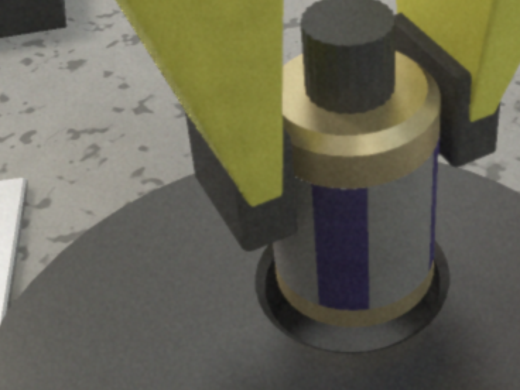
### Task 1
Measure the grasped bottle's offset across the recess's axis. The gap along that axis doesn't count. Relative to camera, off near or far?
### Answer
Near
